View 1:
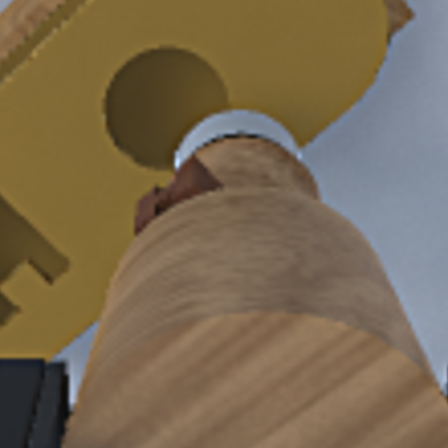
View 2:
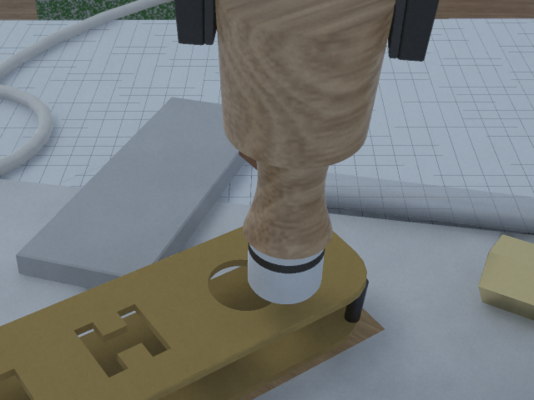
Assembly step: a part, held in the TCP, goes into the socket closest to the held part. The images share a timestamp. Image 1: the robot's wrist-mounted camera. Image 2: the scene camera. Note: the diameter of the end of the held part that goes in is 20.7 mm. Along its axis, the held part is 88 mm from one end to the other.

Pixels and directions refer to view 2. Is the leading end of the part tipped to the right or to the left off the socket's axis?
Right

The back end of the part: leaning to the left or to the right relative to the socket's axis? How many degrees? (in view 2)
Left, 4 degrees

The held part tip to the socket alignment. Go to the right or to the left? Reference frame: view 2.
Left

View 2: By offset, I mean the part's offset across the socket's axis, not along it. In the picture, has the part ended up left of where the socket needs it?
No

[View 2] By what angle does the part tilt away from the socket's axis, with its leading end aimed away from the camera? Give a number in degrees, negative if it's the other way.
0

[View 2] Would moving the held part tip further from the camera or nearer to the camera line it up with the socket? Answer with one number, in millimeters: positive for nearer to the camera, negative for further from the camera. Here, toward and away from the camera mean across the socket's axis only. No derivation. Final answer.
-6.5

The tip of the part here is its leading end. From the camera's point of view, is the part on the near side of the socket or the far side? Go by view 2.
The near side.
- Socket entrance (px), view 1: [166, 111]
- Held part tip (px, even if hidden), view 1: [238, 171]
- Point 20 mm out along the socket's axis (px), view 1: [171, 151]
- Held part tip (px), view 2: [284, 278]
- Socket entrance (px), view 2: [243, 284]
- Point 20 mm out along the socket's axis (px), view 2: [250, 233]
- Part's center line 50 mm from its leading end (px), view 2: [294, 132]
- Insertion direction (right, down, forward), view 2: [-0.10, 0.76, 0.64]
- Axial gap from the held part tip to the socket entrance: 10.9 mm
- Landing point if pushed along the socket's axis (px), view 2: [279, 305]
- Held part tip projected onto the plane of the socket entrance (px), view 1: [232, 148]
